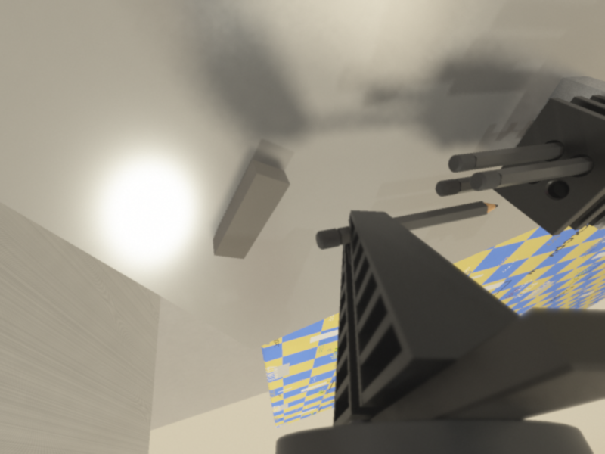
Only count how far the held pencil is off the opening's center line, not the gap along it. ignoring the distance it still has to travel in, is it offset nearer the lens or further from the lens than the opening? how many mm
further from the lens, 4 mm
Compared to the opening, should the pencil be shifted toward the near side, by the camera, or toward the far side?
Toward the near side, 4 mm.
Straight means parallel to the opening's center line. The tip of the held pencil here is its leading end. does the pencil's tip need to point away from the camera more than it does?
yes
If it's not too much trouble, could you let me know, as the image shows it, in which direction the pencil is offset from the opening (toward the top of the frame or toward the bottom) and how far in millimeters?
Toward the bottom of the frame, 2 mm
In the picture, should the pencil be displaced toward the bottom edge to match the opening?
No
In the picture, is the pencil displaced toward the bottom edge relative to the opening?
Yes
